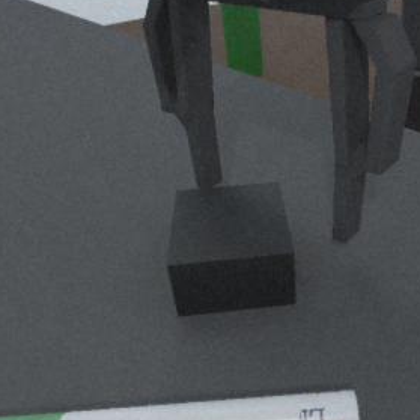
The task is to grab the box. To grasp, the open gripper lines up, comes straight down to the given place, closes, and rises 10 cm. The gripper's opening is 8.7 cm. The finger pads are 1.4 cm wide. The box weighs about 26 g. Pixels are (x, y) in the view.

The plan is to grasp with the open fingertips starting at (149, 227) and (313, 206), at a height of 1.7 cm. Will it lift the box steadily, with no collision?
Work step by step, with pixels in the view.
Way in: clear.
The fingers overlap it by 1.3 cm from their tips.
Width at the pads: 5.5 cm
Once gripped, the pads press on it about 5° from head-on.
Weight: about 26 g
Center of mass: (232, 244), 2.2 cm horizontally from the middle of where it's gripped
The pads can hold that.
Answer: Yes
